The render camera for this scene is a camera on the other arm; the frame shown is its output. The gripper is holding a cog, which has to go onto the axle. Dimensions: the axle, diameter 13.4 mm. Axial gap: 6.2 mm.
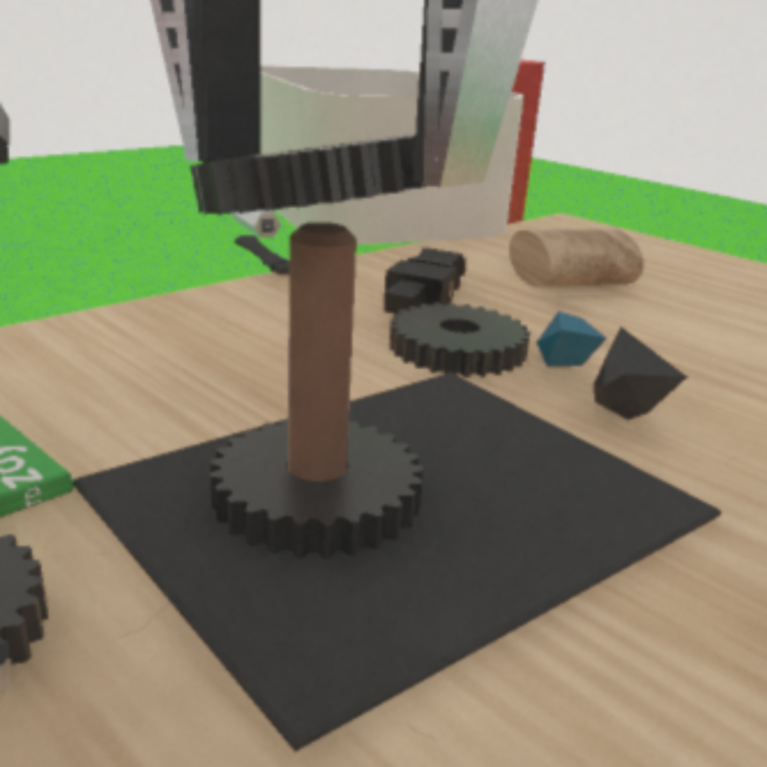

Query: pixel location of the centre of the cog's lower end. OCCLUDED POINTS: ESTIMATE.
[323, 194]
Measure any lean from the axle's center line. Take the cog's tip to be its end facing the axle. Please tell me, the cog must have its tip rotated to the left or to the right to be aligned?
To the left.
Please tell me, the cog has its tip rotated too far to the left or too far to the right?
Too far to the right.
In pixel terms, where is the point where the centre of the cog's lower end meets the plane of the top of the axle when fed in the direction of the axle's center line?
[322, 227]
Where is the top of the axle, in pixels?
[323, 227]
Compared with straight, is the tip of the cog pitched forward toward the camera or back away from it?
The tip is pitched forward toward the camera.
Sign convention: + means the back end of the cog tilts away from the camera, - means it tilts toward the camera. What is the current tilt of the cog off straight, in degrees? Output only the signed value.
+8
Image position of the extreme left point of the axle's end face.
[299, 226]
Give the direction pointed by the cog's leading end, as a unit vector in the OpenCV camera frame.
[0.12, 0.93, 0.36]
